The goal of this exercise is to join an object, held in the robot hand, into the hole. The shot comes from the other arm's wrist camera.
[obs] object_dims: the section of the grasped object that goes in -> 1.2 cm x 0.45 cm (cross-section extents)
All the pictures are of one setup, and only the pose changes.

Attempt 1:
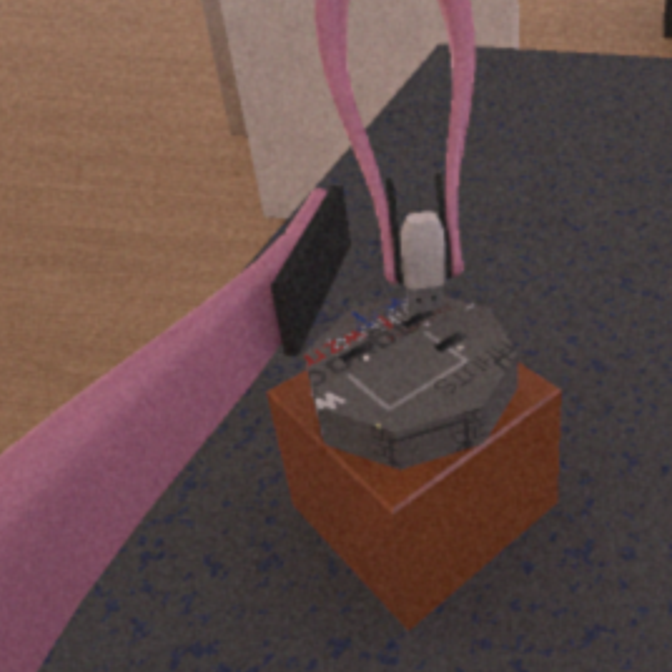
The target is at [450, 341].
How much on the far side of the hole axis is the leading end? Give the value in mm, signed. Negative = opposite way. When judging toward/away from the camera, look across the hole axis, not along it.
11

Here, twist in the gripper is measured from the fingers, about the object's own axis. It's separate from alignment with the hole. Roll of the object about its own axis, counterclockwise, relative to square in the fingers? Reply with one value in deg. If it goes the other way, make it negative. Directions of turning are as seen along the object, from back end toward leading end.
6

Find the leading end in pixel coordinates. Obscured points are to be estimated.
[425, 308]

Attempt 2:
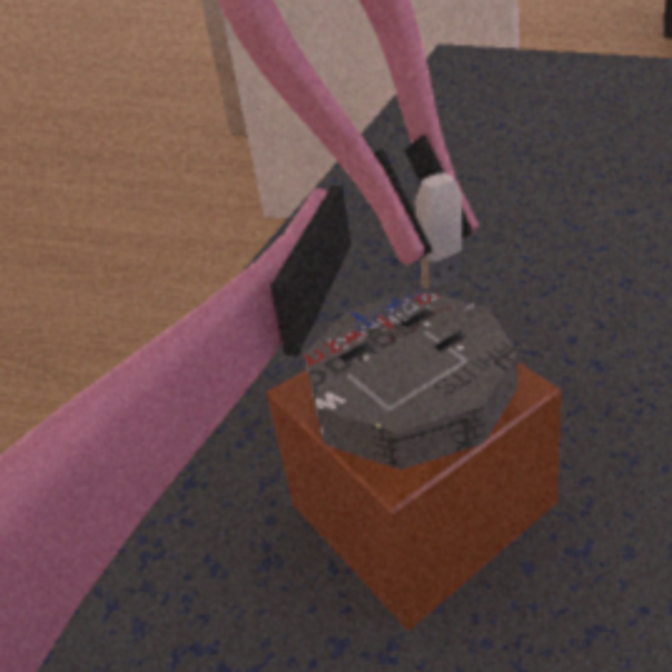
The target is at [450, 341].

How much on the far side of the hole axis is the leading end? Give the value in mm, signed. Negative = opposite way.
-1

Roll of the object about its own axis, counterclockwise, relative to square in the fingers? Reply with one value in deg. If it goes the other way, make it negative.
-3

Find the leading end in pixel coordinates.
[440, 281]

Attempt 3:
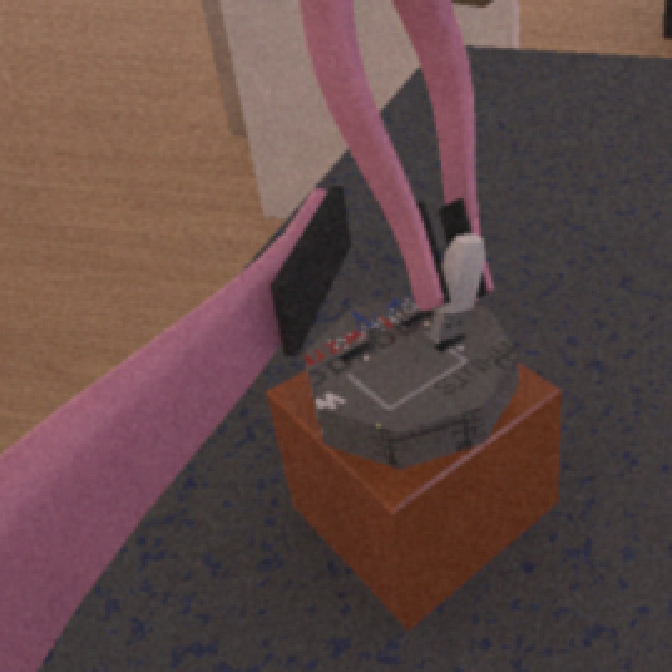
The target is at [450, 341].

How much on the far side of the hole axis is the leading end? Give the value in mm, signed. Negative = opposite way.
1

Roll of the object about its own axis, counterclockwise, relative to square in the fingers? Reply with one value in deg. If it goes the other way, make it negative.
3

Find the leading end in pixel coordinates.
[446, 335]

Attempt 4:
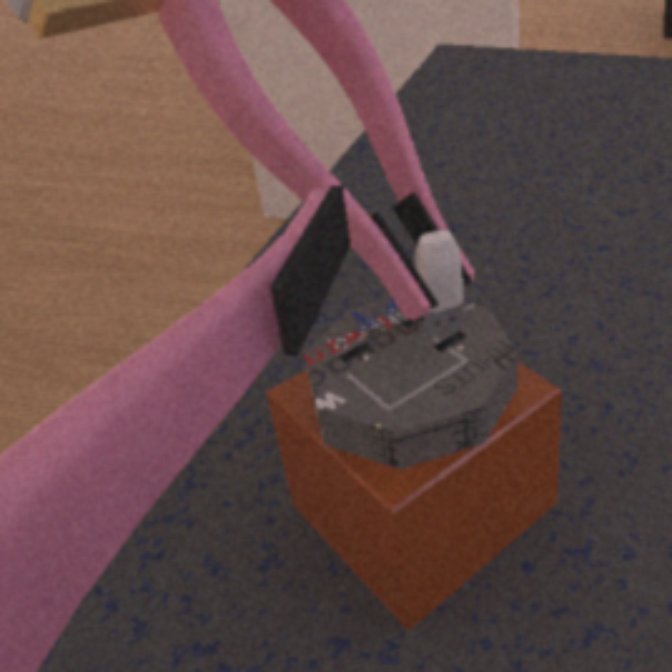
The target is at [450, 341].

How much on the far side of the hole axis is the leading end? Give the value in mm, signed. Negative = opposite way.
-3

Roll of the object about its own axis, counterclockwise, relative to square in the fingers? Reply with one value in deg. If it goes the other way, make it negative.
-29

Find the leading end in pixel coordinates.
[443, 330]

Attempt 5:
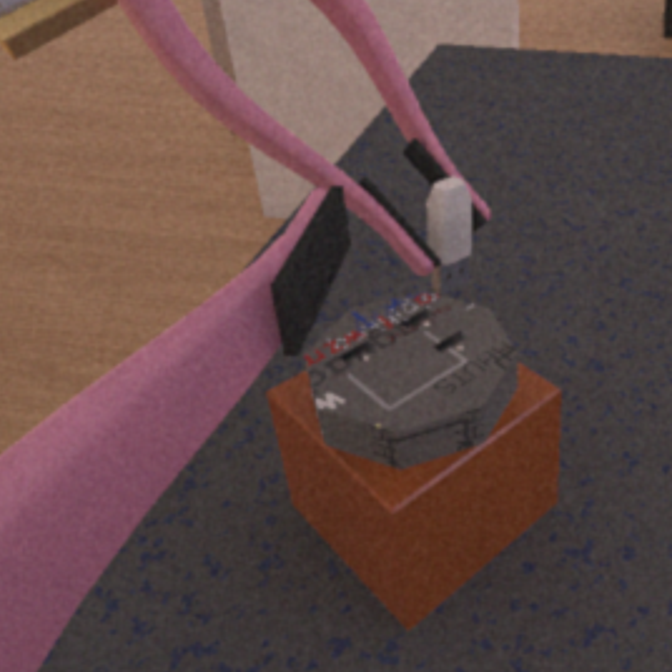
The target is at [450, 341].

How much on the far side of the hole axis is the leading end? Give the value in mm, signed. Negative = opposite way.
-1

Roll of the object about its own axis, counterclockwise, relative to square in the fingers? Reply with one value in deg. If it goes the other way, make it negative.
-1

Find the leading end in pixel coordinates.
[450, 285]

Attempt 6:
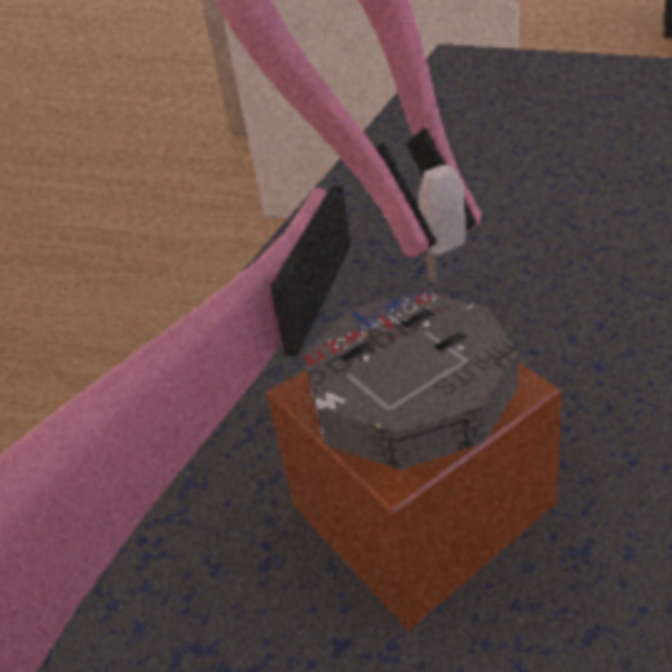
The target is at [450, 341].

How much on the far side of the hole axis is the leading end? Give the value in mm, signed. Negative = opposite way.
0

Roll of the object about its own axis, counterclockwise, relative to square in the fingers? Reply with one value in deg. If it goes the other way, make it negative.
0

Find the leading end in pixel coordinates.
[446, 274]

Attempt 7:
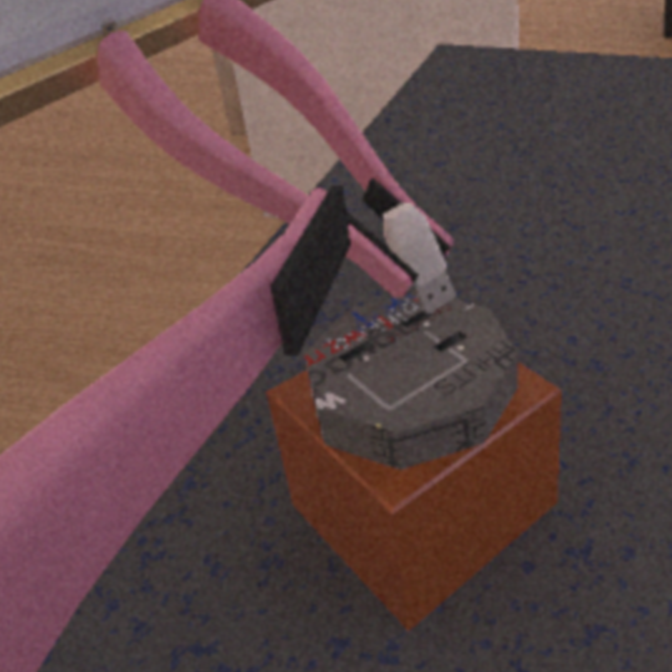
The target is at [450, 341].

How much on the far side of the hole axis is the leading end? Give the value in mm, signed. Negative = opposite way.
4

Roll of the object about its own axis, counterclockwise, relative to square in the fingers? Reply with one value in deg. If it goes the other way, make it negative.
-21

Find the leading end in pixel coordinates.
[440, 303]

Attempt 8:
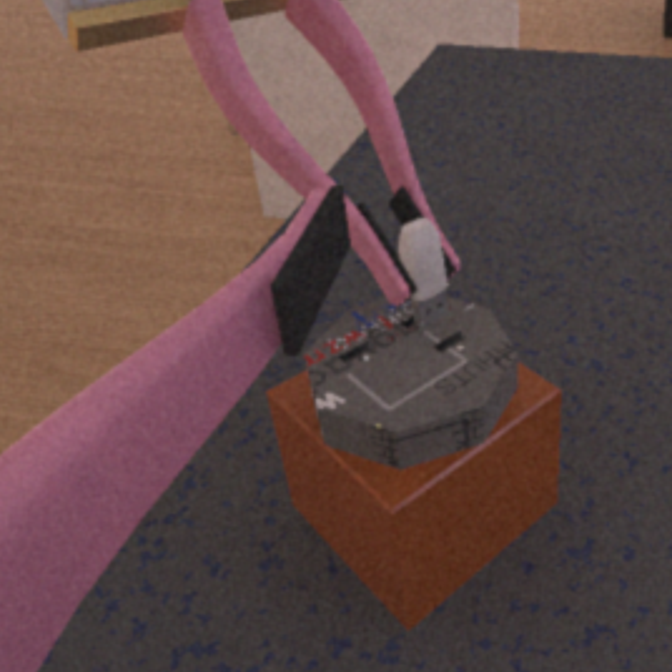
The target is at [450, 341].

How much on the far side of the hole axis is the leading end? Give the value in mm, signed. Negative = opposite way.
7

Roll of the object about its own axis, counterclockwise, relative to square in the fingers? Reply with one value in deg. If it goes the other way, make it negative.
0

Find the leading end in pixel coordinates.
[432, 319]
